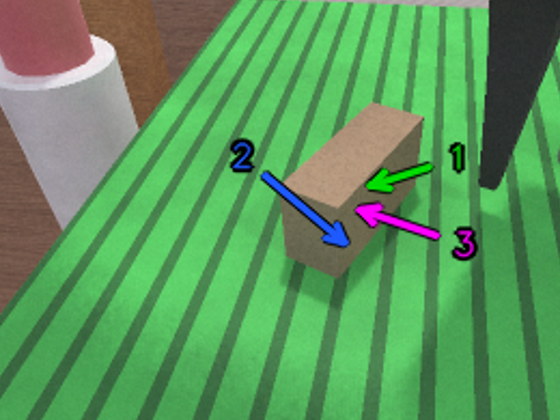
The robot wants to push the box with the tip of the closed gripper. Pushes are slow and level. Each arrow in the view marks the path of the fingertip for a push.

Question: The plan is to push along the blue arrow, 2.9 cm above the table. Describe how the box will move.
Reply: It slides, and turns counterclockwise by about 35° (seen from above).
